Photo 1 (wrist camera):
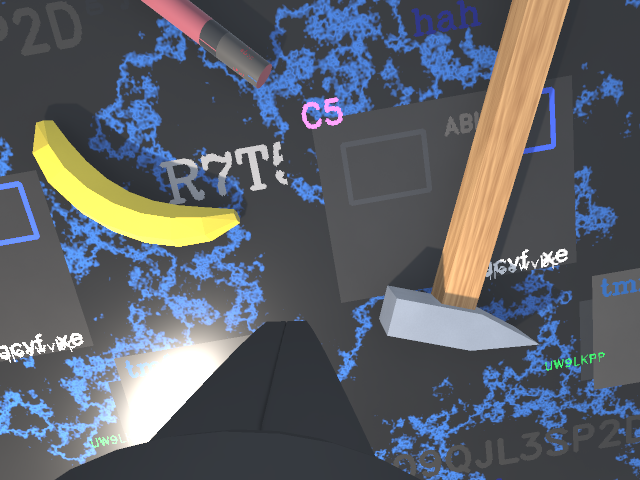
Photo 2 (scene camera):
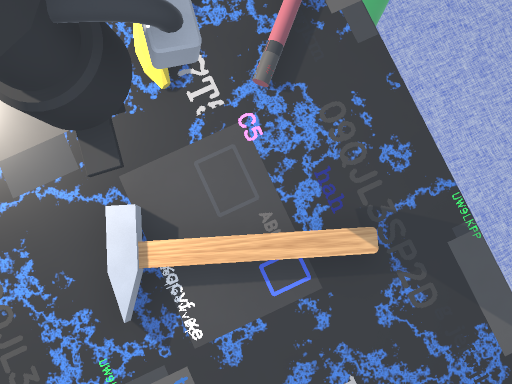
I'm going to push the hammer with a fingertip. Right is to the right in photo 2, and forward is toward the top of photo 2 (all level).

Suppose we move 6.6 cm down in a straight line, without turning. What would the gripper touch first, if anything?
Nothing
